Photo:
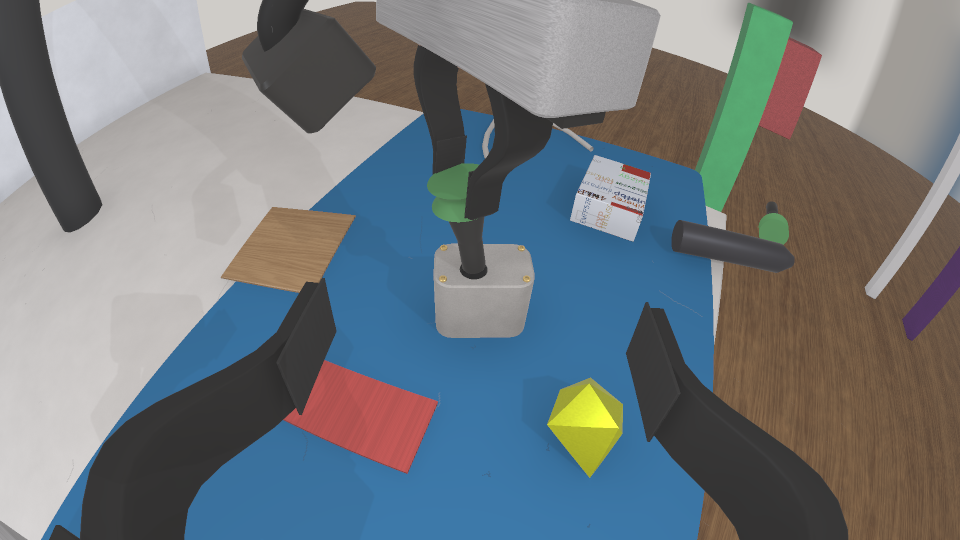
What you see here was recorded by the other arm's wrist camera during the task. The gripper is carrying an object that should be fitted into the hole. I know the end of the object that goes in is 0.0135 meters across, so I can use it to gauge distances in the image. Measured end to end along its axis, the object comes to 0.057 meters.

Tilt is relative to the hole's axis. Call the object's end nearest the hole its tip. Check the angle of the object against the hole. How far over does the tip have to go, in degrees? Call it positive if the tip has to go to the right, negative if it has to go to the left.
-8.9°
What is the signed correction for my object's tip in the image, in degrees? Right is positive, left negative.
-8.9°
